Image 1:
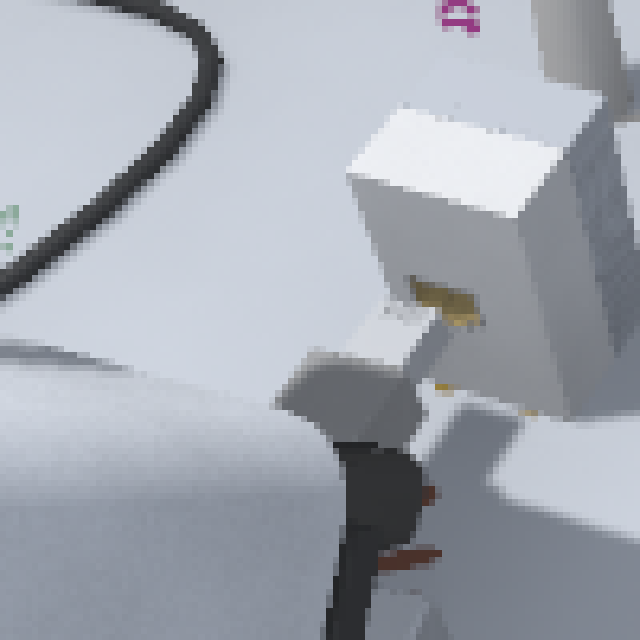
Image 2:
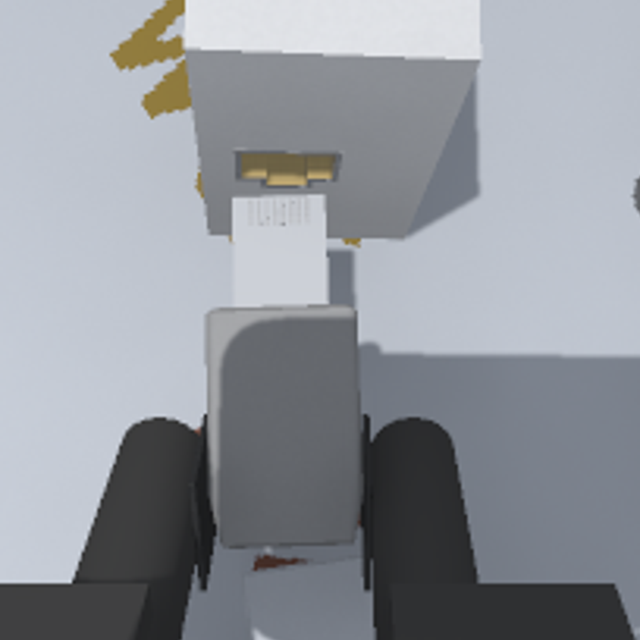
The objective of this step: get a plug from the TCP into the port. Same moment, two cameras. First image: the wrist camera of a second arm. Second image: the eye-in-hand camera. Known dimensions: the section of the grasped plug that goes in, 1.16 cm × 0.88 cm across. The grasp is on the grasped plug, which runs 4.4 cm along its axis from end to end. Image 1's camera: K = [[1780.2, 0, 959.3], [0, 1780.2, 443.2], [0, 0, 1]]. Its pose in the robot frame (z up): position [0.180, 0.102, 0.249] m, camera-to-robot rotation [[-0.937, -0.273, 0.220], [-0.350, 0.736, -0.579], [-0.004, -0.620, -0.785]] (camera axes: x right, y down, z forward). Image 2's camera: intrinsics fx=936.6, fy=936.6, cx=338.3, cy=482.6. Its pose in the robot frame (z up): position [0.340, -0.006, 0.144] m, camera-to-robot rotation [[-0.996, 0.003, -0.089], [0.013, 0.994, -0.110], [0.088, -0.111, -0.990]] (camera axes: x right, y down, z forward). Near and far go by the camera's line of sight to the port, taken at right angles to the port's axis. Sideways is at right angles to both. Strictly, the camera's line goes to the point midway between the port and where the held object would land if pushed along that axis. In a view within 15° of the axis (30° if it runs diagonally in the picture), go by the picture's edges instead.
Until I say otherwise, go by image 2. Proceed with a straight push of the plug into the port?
Not yet. Twist the plug 5.1 degrees clockwise, as seen from its back end. Shift the plug 1.0 mm right and 2.1 mm away from the camera. Then slide it straight in.
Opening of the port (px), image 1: x=445, y=301
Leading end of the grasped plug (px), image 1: x=417, y=316
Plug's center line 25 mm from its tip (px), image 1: x=338, y=426
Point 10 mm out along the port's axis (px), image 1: x=414, y=342
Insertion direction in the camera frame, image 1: [0.35, -0.74, 0.58]
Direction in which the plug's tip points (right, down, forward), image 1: [0.33, -0.74, 0.58]
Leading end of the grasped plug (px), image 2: x=280, y=204
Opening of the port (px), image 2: x=287, y=166
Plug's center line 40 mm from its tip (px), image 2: x=289, y=516
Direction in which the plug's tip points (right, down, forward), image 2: [-0.03, -0.99, 0.11]
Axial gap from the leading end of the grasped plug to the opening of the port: 6.1 mm
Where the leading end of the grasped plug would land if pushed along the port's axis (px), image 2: x=279, y=159
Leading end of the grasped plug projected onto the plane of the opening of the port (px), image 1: x=436, y=291

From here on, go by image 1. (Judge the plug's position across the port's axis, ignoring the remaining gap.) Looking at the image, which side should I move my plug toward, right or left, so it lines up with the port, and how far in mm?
Right, 2.1 mm

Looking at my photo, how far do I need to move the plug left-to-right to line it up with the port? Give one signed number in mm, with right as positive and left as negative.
+2.1 mm
